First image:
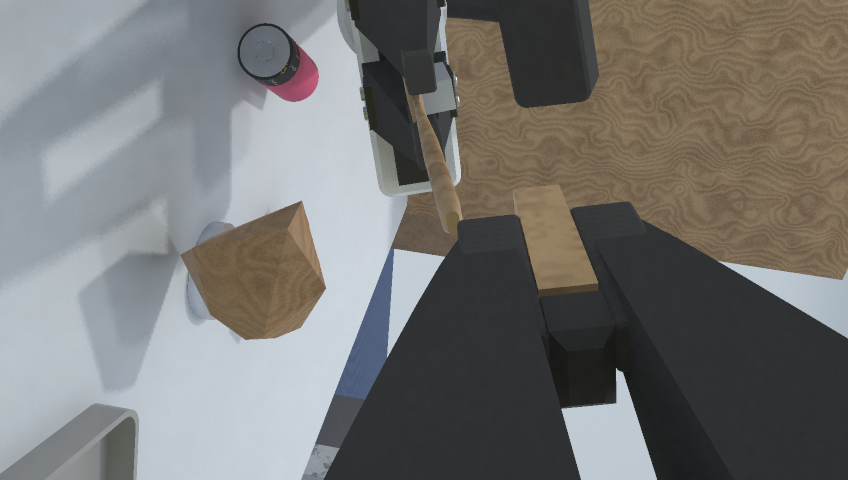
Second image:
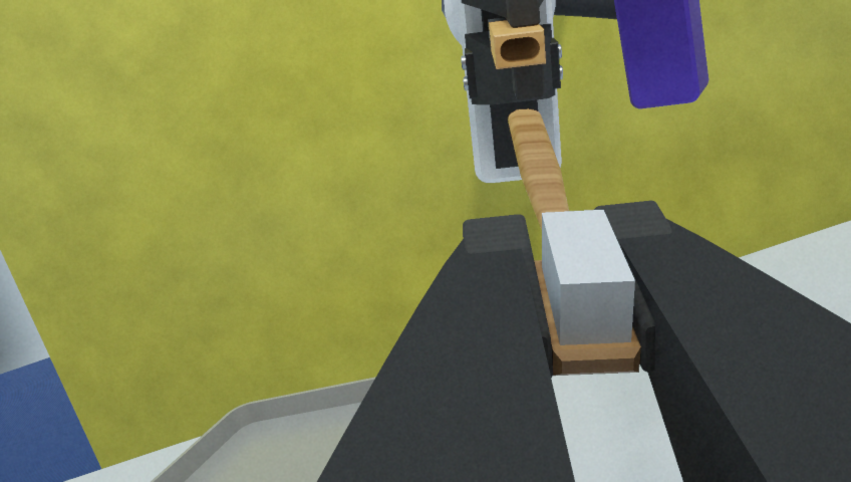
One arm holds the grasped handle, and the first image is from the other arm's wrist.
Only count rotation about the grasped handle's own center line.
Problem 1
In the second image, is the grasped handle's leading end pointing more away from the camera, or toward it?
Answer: Away
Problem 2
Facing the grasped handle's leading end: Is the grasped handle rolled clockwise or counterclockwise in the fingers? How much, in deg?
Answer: Counterclockwise, 3°
